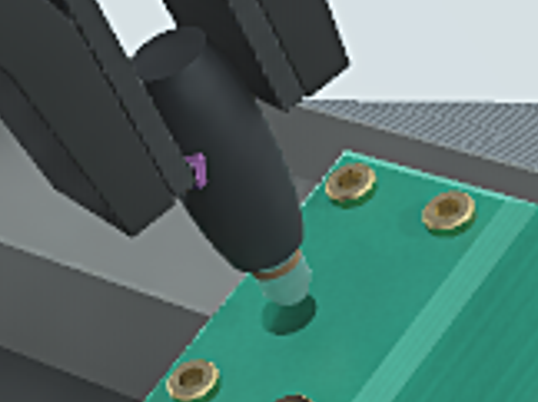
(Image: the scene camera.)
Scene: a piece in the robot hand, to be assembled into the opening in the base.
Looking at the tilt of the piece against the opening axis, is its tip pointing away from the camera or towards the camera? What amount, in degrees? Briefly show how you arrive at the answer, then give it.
Tip at x=292, y=293
20 mm back along its center line: x=203, y=122
If it were straight, that would be at x=220, y=135
The difference has a component of 21.3 px away from the camera
At about 7.68 px/mm, that's 21.3 / 7.68 = 2.8 mm
Its back end leans asin(2.8 / 20) = 8° that way, so its tip points towards the camera
Answer: towards, 8°
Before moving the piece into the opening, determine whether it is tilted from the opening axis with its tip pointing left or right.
right
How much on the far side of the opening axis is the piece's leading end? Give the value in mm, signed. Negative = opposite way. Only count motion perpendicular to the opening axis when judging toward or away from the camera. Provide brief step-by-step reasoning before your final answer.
Tip at x=292, y=293, opening at x=288, y=312
Gap along the axis ≈ 3.3 mm
Pushed straight in, it lands at x=303, y=317
Its miss has a component of 10.5 px towards the camera
Scale that way ≈ 7.82 px/mm
Offset = 10.5 / 7.82 = 1.3 mm
Answer: -1.3
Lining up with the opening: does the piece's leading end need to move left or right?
left
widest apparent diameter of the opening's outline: 59 px
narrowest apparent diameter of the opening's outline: 41 px
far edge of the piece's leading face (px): x=287, y=284
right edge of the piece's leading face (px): x=308, y=285
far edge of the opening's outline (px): x=279, y=294
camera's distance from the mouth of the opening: 24.0 cm
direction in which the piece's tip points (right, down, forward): [0.43, 0.71, 0.56]
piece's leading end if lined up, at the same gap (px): x=277, y=288
